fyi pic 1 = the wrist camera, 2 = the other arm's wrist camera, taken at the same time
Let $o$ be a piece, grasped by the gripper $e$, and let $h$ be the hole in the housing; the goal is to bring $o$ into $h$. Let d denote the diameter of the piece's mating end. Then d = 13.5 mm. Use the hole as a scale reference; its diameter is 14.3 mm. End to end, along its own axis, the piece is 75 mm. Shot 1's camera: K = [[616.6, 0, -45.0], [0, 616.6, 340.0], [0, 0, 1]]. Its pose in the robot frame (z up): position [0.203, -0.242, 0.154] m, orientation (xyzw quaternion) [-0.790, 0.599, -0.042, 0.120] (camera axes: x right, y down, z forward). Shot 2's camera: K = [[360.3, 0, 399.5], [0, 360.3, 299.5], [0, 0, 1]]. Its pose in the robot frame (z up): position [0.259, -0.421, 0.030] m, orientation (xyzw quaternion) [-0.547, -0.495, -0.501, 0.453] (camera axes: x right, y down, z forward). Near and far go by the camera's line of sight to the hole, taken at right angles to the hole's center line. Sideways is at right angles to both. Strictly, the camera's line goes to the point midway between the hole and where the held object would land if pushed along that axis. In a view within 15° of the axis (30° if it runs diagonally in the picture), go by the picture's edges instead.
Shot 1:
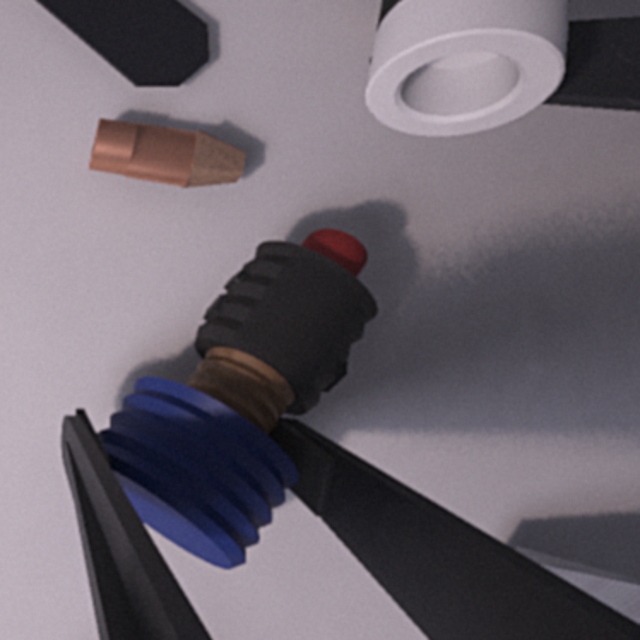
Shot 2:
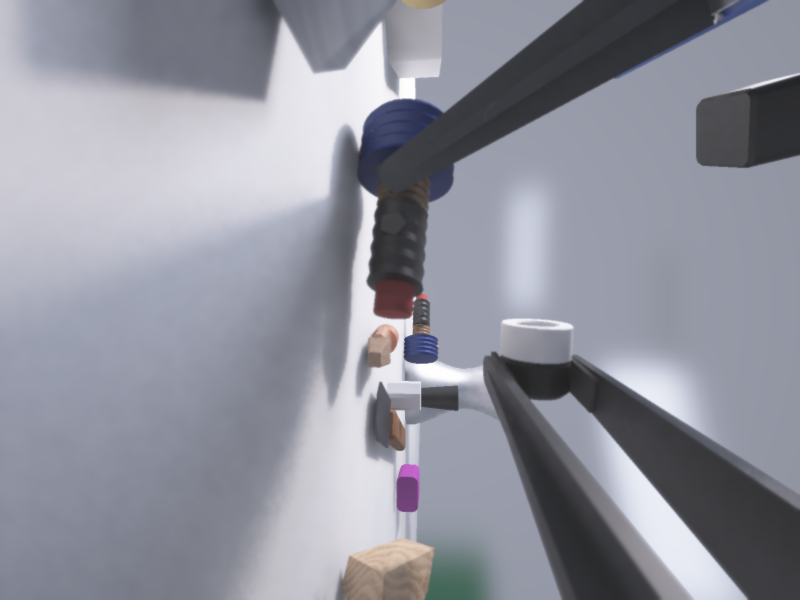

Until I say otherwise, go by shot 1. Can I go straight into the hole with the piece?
No. Tilt the piece's back end 18 degrees right and 11 degrees away from the camera, pivoting on its tip. Move the piece 14.4 mm right and 48.2 mm toward the camera. Then push it straight in.
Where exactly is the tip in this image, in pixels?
[336, 248]
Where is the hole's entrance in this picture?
[456, 90]
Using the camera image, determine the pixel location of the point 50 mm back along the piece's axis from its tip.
[218, 419]
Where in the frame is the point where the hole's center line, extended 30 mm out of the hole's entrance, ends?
[433, 265]
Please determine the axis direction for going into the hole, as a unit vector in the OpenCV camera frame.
[0.30, -0.93, 0.23]
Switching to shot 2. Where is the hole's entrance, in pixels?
[536, 323]
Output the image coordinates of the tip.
[392, 315]
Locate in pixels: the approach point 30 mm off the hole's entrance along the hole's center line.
[540, 236]
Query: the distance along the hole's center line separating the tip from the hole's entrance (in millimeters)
2.5 mm
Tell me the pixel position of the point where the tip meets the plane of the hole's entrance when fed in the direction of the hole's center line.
[392, 322]
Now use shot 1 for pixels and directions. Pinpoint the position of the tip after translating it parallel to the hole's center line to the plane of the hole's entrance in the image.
[338, 238]
